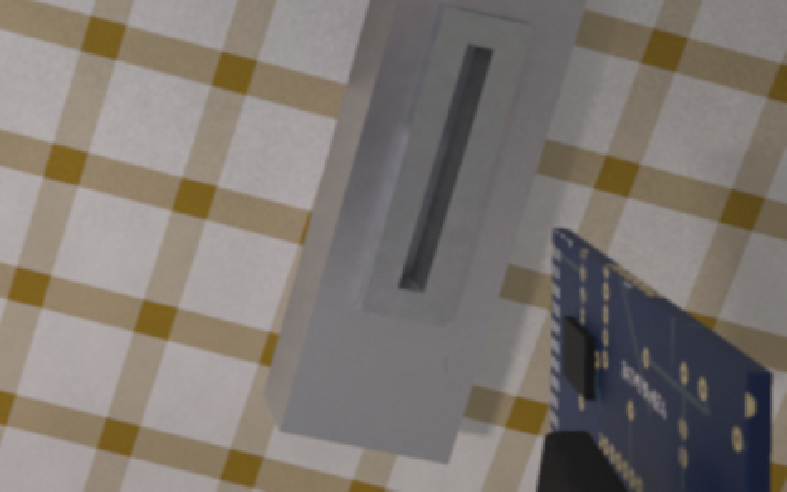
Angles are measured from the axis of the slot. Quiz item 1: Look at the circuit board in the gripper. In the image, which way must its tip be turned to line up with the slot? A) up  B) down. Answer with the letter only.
A

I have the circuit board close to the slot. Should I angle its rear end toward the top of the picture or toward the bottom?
Bottom

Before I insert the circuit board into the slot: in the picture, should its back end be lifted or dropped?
Dropped

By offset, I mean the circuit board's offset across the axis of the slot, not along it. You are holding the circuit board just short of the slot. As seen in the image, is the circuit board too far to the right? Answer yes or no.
Yes

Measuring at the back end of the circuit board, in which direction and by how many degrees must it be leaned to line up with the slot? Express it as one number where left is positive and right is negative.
-11°

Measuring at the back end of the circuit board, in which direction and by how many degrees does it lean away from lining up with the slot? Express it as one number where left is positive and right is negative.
+11°

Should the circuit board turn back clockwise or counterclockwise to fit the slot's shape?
clockwise

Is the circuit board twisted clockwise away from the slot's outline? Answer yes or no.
No

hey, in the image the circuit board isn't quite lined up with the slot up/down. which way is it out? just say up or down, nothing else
down

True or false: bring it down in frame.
False

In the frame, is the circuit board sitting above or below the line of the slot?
Below
